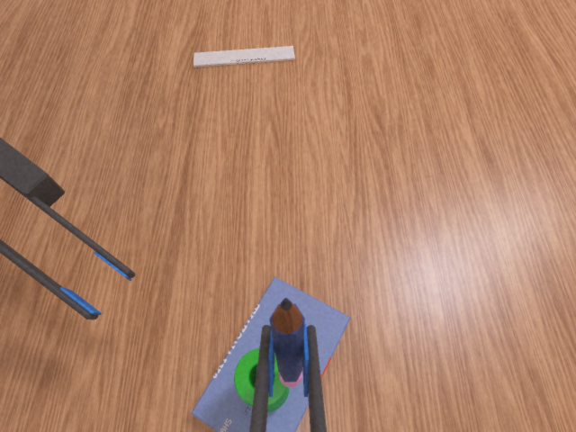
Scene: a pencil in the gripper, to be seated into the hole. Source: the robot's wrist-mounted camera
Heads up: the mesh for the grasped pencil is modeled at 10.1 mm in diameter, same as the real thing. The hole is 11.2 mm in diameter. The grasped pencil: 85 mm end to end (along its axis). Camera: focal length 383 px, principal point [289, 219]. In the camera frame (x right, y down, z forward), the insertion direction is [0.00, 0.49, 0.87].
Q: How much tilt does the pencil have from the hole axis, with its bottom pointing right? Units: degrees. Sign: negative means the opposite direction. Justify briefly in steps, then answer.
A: Bottom at [290, 375]
50 mm back along its center line: [288, 341]
If it were straight, that would be at [290, 355]
The difference has a component of 2.4 px left
At about 3.06 px/mm, that's 2.4 / 3.06 = 0.8 mm
Its back end leans asin(0.8 / 50) = 1° that way, so its bottom points right
So: 1

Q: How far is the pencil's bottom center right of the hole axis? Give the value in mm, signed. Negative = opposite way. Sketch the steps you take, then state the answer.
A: Bottom at [290, 375], hole at [261, 376]
Gap along the axis ≈ 2.7 mm
Pushed straight in, it lands at [290, 376]
Its miss has a component of 29.0 px right
Scale that way ≈ 2.26 px/mm
Offset = 29.0 / 2.26 = 12.8 mm
So: 12.8

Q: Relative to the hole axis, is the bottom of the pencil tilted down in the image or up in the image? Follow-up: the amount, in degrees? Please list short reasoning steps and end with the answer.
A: Bottom at [290, 375]
50 mm back along its center line: [288, 341]
If it were straight, that would be at [290, 355]
The difference has a component of 13.8 px up in the image
At about 3.18 px/mm, that's 13.8 / 3.18 = 4.3 mm
Its back end leans asin(4.3 / 50) = 5° that way, so its bottom points down in the image
So: down, 5°
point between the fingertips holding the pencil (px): [288, 341]
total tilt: 5°
